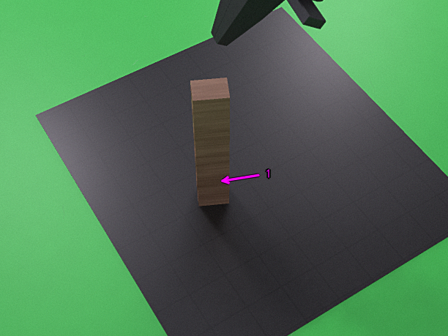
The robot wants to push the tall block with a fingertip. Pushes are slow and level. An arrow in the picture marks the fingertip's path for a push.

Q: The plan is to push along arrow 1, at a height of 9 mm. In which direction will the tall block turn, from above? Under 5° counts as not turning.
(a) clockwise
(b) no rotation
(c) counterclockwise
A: c
